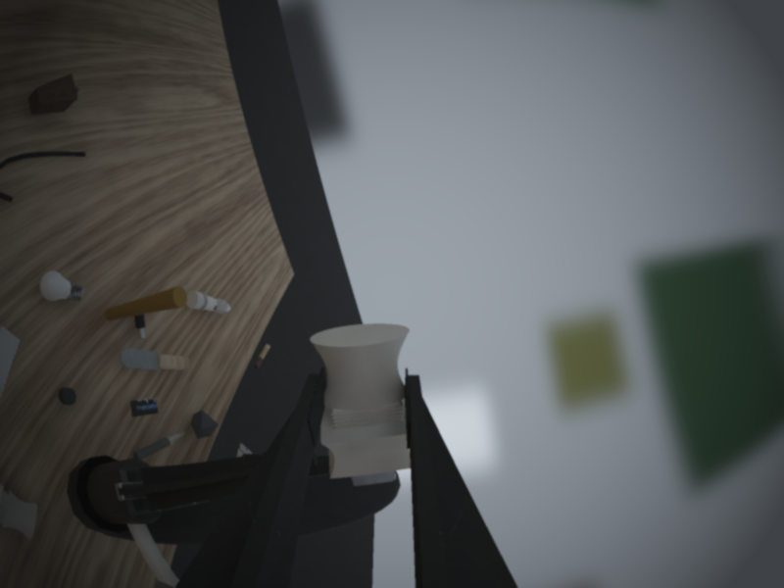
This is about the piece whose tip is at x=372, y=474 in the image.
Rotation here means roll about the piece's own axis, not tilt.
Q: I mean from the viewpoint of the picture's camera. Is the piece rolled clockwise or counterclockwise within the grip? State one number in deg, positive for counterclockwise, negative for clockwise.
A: +10

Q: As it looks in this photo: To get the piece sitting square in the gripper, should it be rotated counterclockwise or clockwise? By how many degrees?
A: 10° clockwise

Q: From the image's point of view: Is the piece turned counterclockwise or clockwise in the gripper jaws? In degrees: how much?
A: 10° counterclockwise
